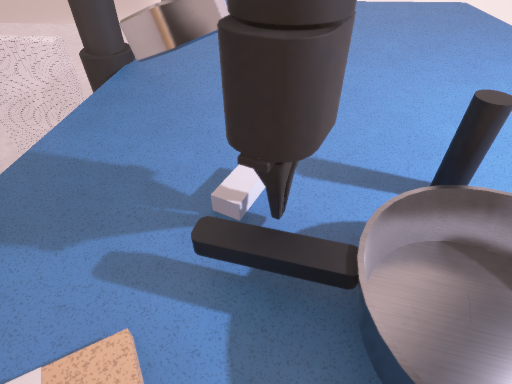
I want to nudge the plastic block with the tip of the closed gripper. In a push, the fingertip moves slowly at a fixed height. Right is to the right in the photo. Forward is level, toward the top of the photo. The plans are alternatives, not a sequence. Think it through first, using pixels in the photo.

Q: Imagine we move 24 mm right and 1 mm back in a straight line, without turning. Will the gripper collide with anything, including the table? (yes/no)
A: Path of the gripper's tip: (278, 214) to (307, 215)
Height above the table: 10 mm to 10 mm
Nothing is in the way.
Answer: no

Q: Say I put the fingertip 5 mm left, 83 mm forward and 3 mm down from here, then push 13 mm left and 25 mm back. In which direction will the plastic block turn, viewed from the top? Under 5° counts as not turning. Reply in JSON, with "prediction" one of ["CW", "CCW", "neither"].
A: Center of mass: (243, 186)
Path: (268, 158) to (256, 173)
The line of the push goes through the center of mass.
That leaves almost no lever to turn it.
Answer: {"prediction": "neither"}

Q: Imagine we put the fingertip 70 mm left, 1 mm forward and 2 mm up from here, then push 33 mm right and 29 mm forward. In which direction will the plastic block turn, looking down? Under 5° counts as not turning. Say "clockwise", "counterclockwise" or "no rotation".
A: Center of mass: (243, 186)
Path: (193, 212) to (235, 188)
The line of the push goes through the center of mass.
That leaves almost no lever to turn it.
Answer: no rotation

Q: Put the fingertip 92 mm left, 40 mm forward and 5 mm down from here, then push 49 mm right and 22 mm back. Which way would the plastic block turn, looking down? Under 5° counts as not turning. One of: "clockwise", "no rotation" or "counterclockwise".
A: Center of mass: (243, 186)
Path: (177, 187) to (227, 203)
Looking along the push, its line passes 21 mm right of the center of mass.
Pushing on the right turns it counterclockwise.
Answer: counterclockwise

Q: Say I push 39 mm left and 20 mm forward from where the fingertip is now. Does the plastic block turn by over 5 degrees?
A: Center of mass: (243, 186)
Path: (278, 214) to (232, 197)
Looking along the push, its line passes 18 mm left of the center of mass.
Pushing on the left turns it clockwise.
Answer: Yes.
